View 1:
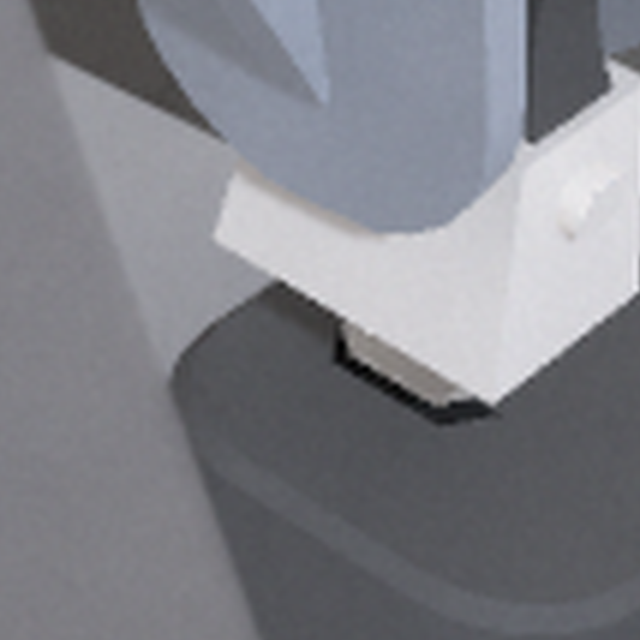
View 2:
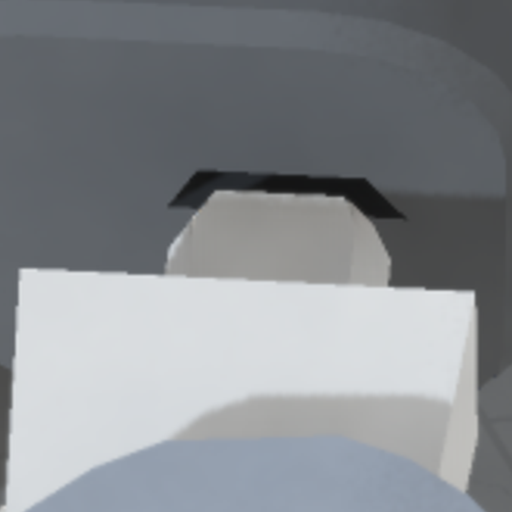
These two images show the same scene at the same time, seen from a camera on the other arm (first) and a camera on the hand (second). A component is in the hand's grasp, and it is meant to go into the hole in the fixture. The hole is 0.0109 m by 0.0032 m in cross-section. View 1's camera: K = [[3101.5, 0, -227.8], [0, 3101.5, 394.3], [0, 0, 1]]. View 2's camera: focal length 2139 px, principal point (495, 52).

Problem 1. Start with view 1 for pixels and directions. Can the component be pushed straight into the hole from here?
Yes. It's lined up and straight, so push it straight in.
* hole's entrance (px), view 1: (402, 379)
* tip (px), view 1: (404, 370)
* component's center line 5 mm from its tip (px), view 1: (417, 300)
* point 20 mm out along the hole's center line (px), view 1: (459, 79)
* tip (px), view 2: (281, 206)
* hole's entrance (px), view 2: (284, 194)
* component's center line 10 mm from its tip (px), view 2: (253, 413)
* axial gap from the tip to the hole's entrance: 0.6 mm
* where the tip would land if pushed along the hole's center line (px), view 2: (283, 194)
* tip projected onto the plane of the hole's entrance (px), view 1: (402, 379)
